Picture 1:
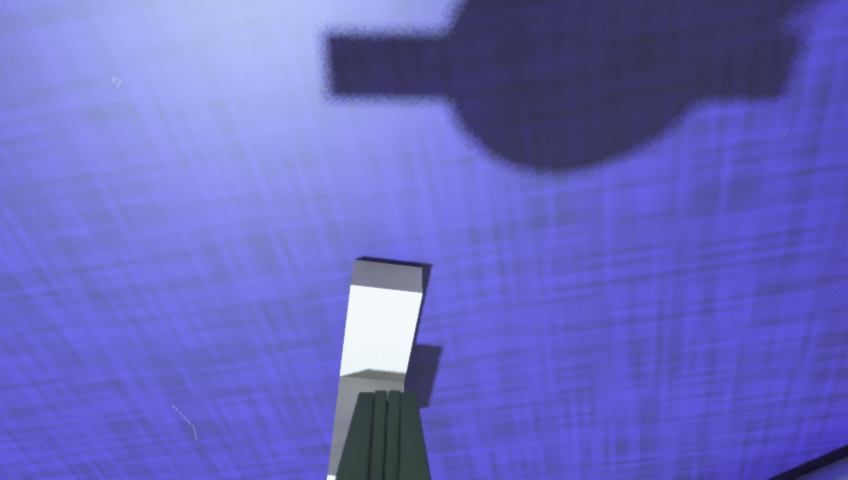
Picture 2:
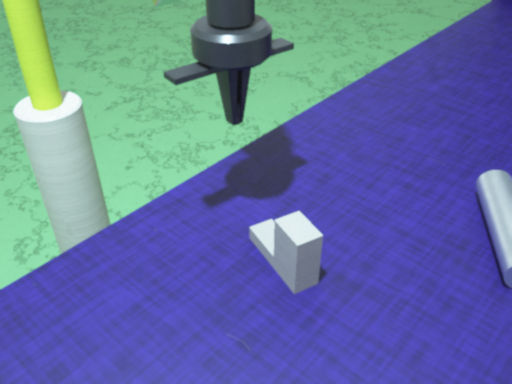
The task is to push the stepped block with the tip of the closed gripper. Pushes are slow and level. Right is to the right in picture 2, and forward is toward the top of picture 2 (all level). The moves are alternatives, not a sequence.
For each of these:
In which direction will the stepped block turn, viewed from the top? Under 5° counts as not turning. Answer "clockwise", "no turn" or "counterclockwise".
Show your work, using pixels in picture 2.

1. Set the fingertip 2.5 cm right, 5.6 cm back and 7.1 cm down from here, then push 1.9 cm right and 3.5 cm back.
Center of mass: (290, 249)
Path: (261, 216) to (283, 242)
Looking along the push, its line passes 0.7 cm right of the center of mass.
Pushing on the right turns it counterclockwise.
Answer: counterclockwise

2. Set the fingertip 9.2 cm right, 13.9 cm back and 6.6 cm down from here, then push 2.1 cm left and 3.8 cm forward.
Center of mass: (290, 249)
Path: (344, 277) to (314, 245)
Looking along the push, its line passes 1.1 cm right of the center of mass.
Pushing on the right turns it counterclockwise.
Answer: counterclockwise
